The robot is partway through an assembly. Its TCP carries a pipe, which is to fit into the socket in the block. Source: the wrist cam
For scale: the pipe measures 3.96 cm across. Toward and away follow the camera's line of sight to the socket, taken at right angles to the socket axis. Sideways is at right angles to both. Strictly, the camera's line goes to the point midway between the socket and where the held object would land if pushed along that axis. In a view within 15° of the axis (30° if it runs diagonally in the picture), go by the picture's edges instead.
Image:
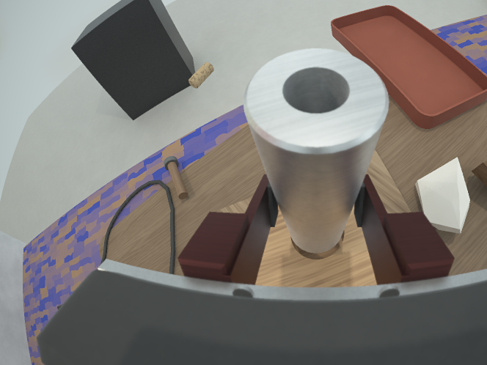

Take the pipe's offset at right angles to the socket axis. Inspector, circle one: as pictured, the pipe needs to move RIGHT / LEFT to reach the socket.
Left

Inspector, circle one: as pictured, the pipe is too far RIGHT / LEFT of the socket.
Right

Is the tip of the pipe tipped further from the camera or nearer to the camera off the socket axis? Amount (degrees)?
5° further

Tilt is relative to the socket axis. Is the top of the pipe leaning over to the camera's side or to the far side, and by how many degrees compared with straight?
To the camera's side, 5 degrees.

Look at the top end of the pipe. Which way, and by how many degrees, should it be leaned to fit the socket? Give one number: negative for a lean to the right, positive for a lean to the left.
+7°

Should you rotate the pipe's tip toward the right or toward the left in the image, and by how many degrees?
Toward the right, 7°

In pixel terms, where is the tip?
(316, 227)

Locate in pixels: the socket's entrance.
(317, 232)

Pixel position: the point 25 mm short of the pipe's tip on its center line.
(316, 217)

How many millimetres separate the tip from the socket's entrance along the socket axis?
Hard to tell from this far: about 6 to 27 mm. A closer look would settle it.

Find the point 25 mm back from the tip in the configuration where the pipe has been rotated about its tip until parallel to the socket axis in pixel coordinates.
(310, 216)

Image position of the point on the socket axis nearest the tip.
(313, 227)

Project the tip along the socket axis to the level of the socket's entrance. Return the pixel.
(319, 232)

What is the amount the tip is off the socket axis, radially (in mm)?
1.9
